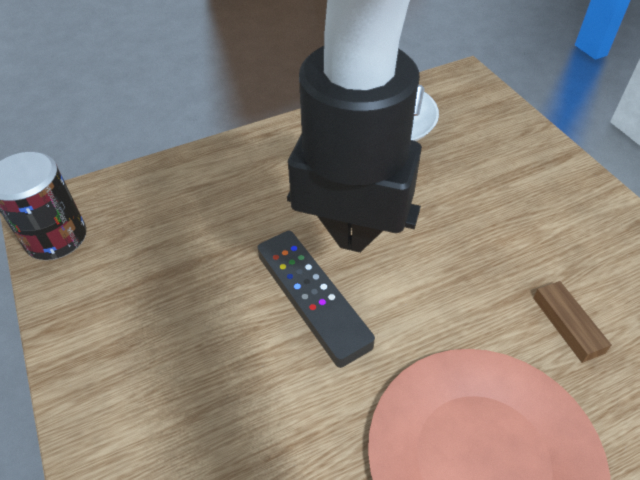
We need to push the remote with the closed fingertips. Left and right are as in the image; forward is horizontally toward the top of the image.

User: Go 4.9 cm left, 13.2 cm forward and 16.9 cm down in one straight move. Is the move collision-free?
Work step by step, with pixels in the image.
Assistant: Path of the gripper's tip: [350, 248] to [301, 252]
Height above the table: 17.9 cm to 1.0 cm
After 20.9 cm, a finger hits the remote at [303, 253].
Answer: No
